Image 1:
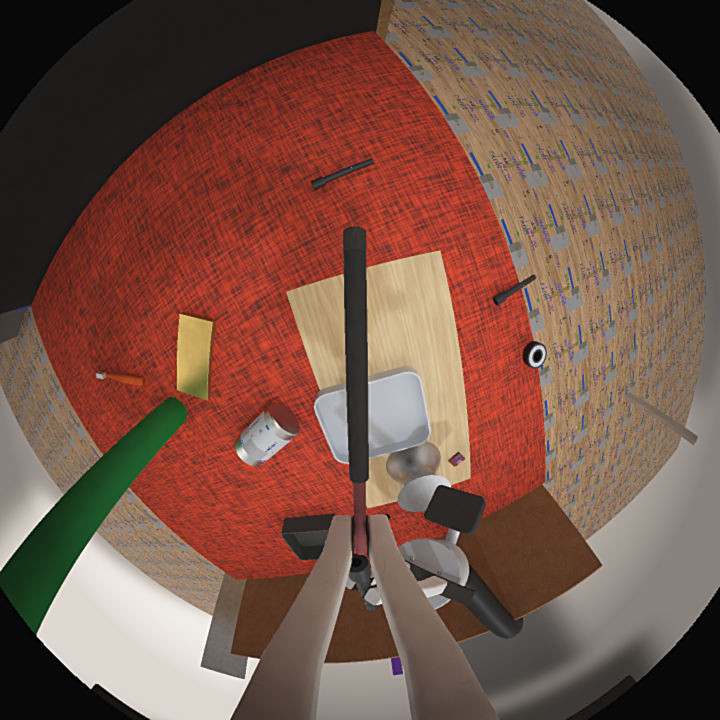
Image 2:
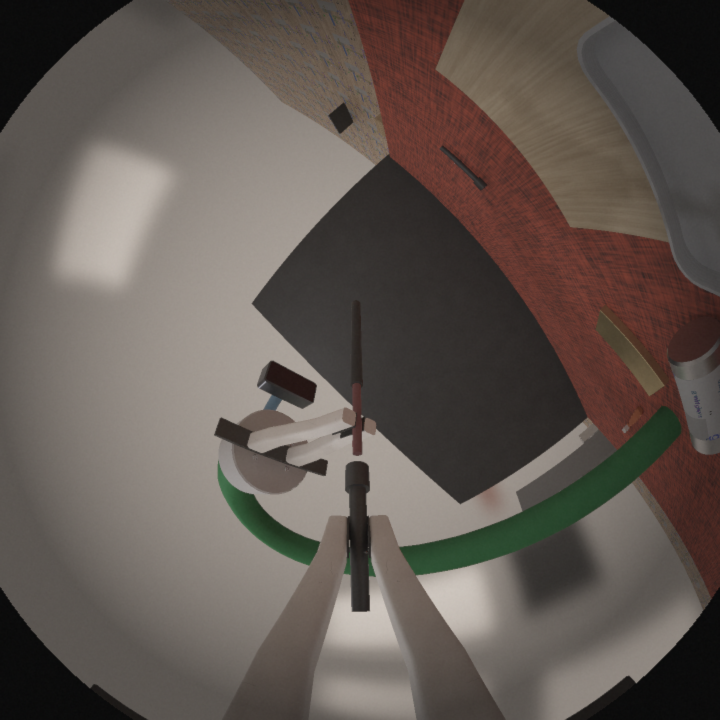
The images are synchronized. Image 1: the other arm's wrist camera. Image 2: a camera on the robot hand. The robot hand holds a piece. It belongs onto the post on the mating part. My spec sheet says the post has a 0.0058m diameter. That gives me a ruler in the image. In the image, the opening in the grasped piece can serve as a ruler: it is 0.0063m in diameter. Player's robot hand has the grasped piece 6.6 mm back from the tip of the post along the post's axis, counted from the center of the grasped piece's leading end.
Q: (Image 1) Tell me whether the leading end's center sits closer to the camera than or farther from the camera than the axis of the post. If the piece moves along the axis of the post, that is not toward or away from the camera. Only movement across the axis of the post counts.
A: closer
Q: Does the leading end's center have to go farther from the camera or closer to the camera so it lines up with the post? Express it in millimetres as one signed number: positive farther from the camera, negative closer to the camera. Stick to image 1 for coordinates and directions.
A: 3.2
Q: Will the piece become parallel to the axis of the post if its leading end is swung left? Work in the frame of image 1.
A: no
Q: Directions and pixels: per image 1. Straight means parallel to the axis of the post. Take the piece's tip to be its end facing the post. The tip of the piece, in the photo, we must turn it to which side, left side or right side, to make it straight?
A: right
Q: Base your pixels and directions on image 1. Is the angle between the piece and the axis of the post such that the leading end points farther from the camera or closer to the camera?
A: closer
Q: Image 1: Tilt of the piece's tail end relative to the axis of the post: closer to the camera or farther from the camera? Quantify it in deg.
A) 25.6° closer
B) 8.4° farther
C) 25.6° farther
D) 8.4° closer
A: B
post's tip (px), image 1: (360, 551)
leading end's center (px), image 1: (356, 562)
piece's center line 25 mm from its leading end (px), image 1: (362, 580)
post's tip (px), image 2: (357, 453)
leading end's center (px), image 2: (357, 467)
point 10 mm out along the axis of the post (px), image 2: (357, 469)
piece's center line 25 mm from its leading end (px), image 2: (358, 506)
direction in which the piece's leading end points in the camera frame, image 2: [-0.02, -0.55, 0.83]
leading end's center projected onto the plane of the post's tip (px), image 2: (357, 456)
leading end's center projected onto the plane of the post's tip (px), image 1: (355, 555)
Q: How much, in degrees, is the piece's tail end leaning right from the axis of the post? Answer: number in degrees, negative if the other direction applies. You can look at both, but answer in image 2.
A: 0.5
